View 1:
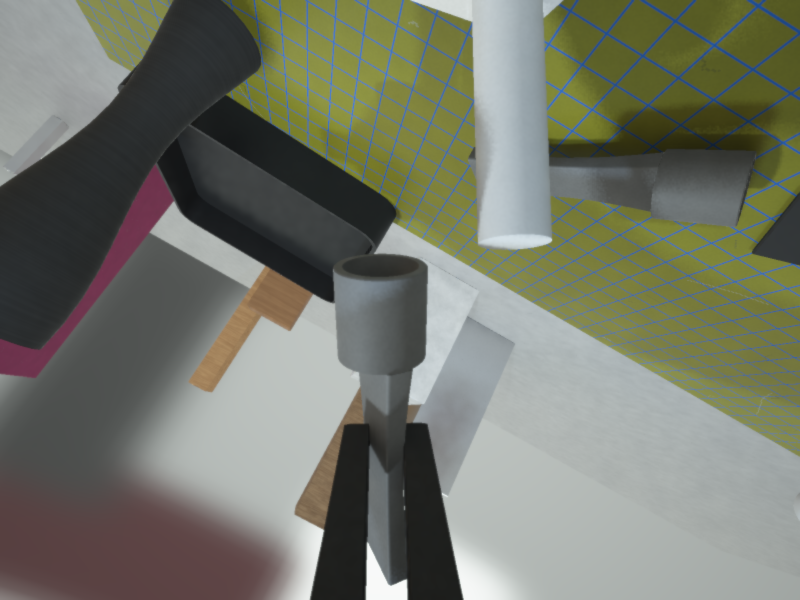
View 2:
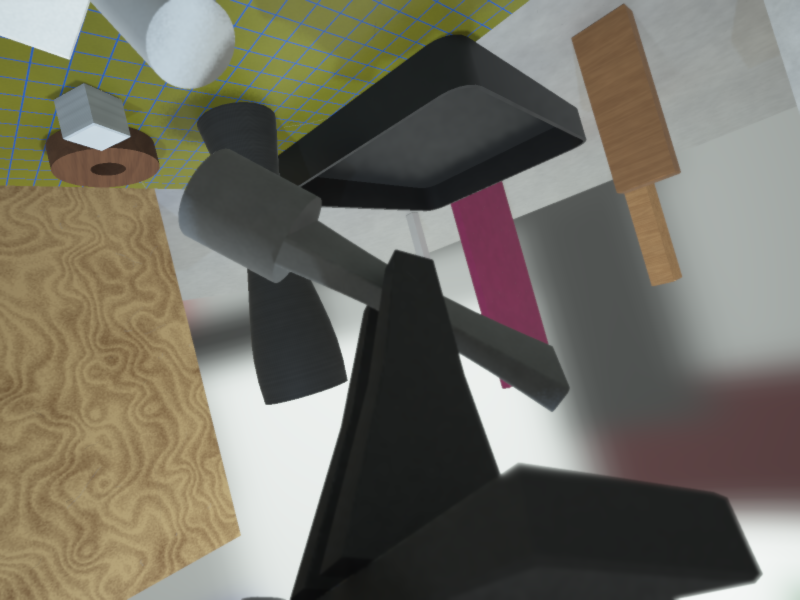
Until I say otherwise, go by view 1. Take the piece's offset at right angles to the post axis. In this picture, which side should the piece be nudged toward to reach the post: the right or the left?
It should be nudged toward the right.

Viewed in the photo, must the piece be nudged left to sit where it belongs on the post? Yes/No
No

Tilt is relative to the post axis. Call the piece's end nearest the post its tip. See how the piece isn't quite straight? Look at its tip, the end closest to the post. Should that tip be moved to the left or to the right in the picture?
Left

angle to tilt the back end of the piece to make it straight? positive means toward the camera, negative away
+25°

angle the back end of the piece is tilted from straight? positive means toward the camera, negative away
-25°

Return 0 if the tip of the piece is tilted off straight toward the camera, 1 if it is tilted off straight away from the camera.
0
